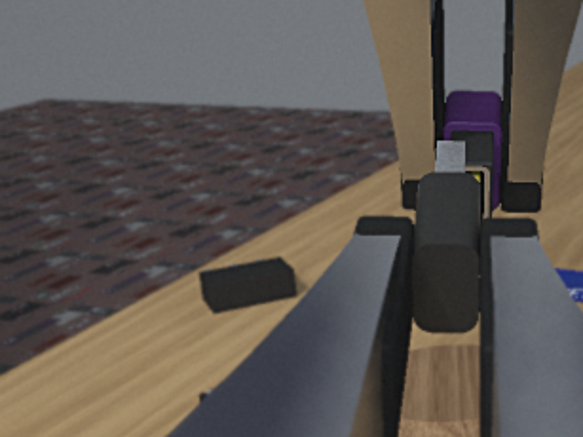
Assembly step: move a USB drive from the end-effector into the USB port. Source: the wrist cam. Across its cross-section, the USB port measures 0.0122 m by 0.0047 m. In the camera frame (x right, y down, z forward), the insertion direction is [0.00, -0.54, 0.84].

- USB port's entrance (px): x=470, y=202
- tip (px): x=451, y=174
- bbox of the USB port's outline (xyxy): [456, 170, 484, 233]
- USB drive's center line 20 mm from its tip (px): x=448, y=244
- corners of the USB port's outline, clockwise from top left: x=456, y=170, x=484, y=171, x=483, y=233, x=456, y=232
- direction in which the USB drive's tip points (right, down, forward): [-0.01, -0.58, 0.82]
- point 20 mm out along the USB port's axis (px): x=467, y=263
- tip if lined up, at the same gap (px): x=468, y=237
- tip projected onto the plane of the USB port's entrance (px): x=453, y=141
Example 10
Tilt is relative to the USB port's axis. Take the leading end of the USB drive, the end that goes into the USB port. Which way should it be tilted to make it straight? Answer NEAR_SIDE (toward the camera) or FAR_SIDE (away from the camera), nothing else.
FAR_SIDE
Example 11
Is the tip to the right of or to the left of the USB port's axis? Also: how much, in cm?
left, 0.3 cm
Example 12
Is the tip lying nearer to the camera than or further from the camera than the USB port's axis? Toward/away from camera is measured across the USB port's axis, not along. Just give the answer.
nearer
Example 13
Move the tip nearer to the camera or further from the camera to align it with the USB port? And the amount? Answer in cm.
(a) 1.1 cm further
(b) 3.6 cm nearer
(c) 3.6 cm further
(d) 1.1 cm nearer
a
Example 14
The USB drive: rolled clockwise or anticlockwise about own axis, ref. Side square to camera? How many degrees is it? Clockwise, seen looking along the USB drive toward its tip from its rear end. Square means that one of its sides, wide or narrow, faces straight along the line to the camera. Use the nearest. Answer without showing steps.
anticlockwise, 2°
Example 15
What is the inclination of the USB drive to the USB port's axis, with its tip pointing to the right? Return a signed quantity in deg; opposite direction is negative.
-1
